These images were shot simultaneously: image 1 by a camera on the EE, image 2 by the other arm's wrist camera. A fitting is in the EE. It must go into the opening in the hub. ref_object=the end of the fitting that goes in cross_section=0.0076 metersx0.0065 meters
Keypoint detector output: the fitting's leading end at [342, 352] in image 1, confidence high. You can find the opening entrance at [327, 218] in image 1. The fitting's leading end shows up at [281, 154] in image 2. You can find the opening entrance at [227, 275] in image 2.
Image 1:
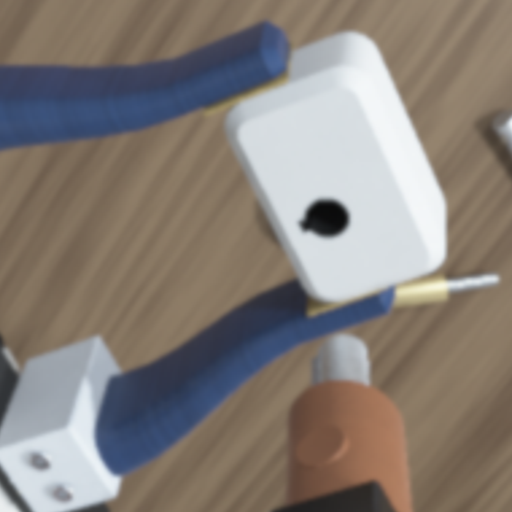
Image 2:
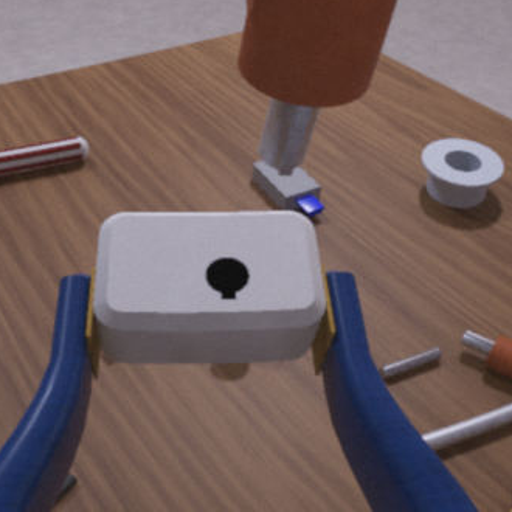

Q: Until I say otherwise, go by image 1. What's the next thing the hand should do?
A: Swing the fitting's tail end 6° to the left and 3° toward the viewer, pivoting on its tip. Shift the fitting 5 mm to the left and 4 mm toward the viewer. Then guide it straight in.

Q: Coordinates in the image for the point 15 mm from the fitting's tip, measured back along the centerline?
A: [345, 428]

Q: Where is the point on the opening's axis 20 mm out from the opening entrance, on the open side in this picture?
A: [316, 289]

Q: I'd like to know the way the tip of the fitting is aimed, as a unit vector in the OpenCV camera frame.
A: [0.04, -0.51, 0.86]

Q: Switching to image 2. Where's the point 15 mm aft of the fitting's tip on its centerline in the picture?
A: [304, 69]

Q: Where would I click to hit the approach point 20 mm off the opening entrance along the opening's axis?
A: [236, 204]

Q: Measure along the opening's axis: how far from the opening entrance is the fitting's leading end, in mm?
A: 29 mm

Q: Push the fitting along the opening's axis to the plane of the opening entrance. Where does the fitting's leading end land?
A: [261, 263]

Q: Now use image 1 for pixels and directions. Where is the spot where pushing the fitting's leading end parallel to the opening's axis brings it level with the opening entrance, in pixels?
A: [354, 243]

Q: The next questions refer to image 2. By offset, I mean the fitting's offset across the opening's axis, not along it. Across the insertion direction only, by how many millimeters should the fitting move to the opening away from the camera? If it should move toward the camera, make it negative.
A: -3 mm
